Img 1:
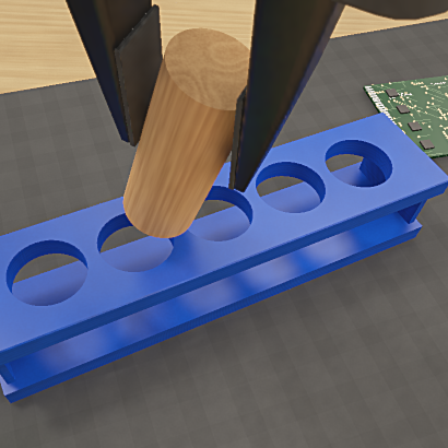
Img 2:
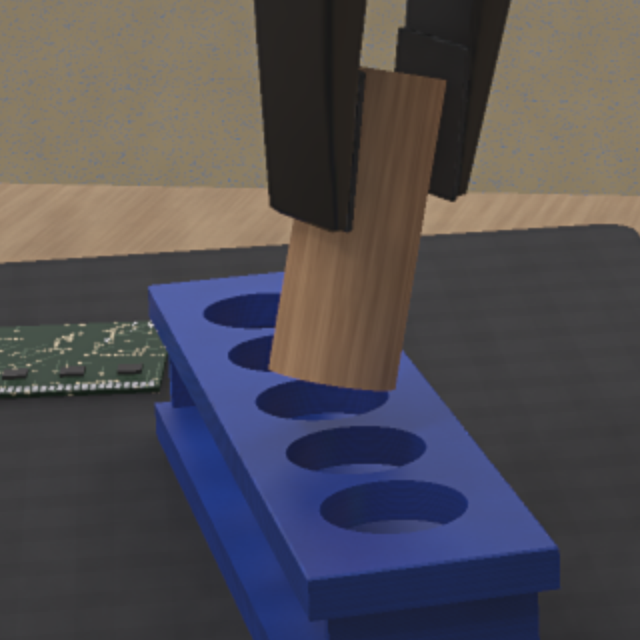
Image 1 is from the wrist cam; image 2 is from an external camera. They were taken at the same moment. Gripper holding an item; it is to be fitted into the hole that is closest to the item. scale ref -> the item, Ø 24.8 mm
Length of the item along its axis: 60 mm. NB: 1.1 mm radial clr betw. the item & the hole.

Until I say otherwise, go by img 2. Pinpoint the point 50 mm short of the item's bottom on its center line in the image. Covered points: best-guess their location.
(374, 122)
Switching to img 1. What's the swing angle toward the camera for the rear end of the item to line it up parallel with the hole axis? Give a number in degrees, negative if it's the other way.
-10
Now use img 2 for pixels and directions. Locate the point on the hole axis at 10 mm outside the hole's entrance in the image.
(353, 399)
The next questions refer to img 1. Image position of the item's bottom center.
(159, 205)
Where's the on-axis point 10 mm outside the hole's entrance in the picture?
(133, 221)
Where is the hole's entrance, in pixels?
(135, 240)
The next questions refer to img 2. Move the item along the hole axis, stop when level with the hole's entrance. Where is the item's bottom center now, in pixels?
(334, 433)
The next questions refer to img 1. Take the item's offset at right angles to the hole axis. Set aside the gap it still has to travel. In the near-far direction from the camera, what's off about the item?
It's too far from the camera.
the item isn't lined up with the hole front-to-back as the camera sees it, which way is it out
back, away from the camera
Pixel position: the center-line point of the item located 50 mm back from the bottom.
(203, 99)
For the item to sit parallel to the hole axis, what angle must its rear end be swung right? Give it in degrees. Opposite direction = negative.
-14
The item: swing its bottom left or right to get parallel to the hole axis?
right
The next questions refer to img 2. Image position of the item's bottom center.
(332, 378)
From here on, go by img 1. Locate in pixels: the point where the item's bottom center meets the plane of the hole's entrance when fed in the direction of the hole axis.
(160, 227)
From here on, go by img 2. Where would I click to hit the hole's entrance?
(356, 449)
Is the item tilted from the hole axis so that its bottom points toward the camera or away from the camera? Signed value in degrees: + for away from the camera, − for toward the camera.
-12
